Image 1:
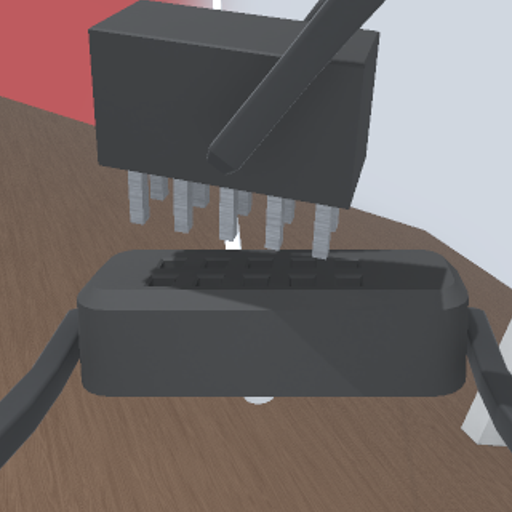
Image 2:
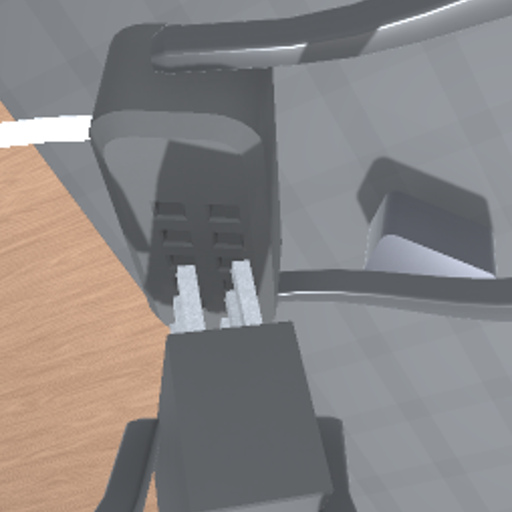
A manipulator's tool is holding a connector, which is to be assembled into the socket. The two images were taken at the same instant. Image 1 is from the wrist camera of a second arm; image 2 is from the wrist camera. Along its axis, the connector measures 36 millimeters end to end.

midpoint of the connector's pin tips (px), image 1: (235, 223)
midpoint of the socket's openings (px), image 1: (257, 271)
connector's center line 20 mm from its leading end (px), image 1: (238, 120)
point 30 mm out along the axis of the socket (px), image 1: (254, 103)
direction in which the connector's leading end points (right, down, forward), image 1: [-0.07, 0.91, 0.41]
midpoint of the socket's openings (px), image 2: (206, 263)
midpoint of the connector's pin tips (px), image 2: (203, 323)
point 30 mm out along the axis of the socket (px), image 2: (181, 453)
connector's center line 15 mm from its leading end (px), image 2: (217, 412)
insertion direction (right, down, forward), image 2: [0.07, -0.82, 0.56]
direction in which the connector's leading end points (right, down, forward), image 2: [-0.21, -0.76, 0.62]
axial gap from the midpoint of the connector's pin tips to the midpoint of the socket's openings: 9 mm
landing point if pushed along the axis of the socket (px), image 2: (209, 274)
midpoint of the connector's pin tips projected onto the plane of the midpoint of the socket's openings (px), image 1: (236, 271)
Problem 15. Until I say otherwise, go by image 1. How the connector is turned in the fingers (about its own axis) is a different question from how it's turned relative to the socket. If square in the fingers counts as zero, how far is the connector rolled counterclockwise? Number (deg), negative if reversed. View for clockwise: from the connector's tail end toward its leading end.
-10
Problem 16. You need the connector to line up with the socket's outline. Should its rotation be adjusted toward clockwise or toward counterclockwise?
It should be adjusted toward counterclockwise.
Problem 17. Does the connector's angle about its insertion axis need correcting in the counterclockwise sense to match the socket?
Yes.
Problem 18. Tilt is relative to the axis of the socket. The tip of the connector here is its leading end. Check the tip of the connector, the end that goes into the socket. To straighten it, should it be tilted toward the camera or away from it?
Toward the camera
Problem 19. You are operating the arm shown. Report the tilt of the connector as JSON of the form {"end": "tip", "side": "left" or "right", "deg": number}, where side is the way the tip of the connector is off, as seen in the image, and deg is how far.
{"end": "tip", "side": "left", "deg": 2}
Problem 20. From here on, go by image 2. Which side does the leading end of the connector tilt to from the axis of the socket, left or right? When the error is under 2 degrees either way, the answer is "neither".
left
